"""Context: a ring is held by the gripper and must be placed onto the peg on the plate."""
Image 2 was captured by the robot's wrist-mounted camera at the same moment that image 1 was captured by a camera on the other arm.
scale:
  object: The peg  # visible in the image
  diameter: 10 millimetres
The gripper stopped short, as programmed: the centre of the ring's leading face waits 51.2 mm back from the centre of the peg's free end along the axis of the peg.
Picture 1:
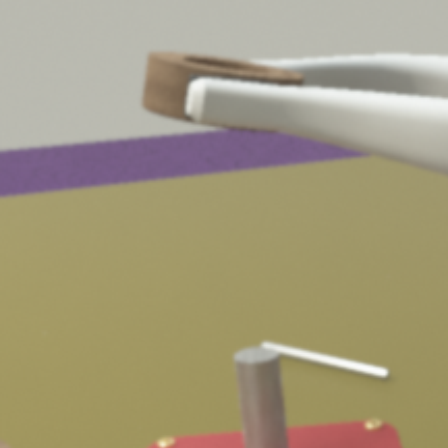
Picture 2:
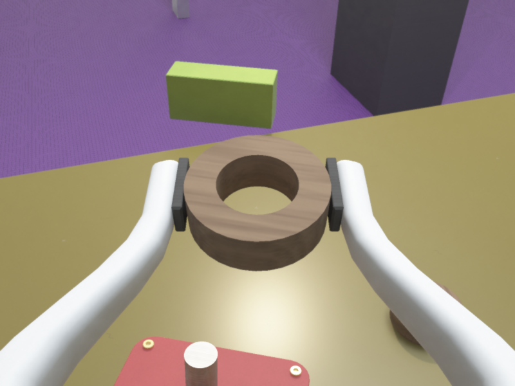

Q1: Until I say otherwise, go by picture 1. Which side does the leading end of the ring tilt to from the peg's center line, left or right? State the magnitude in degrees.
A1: left, 15 degrees
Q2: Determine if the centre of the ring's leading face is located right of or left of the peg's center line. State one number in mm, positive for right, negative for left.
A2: -2.6
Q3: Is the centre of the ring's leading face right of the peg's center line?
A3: no
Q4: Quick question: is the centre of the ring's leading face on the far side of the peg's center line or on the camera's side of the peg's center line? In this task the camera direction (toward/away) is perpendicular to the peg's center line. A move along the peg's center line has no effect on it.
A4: far side
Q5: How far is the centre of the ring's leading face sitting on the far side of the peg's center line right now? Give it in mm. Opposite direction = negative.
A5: 14.8
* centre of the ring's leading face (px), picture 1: [218, 116]
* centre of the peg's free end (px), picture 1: [256, 354]
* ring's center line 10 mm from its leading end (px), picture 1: [225, 70]
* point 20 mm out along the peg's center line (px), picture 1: [247, 268]
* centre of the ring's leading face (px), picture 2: [257, 214]
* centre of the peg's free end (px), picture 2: [200, 354]
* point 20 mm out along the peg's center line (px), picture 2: [199, 305]
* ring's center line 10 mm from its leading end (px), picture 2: [257, 186]
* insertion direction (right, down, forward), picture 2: [-0.04, 0.85, 0.53]
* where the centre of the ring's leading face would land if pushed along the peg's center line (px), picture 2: [250, 354]
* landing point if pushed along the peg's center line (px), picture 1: [242, 334]
